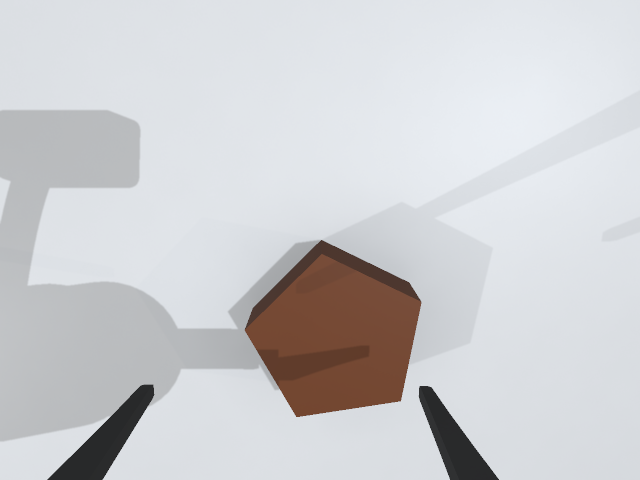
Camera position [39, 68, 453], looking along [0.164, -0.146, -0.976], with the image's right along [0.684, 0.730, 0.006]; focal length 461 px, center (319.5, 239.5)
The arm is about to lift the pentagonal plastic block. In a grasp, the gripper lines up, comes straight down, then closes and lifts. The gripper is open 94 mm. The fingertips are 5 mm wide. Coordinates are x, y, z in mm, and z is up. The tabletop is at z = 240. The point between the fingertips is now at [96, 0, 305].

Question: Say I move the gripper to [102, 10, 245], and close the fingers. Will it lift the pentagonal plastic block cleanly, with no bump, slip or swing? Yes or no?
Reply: Yes

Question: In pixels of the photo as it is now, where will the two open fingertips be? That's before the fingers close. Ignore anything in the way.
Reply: [221, 317] and [417, 319]

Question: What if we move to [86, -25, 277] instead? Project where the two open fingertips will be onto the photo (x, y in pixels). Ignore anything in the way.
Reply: [119, 374] and [344, 376]

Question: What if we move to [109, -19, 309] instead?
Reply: [141, 454] and [405, 455]

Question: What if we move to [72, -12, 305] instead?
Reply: [80, 364] and [349, 366]

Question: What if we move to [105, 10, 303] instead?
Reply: [194, 387] and [456, 388]

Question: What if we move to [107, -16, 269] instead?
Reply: [176, 384] and [391, 385]

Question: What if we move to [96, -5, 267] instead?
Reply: [176, 350] and [391, 351]

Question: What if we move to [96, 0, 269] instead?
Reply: [183, 346] and [402, 347]
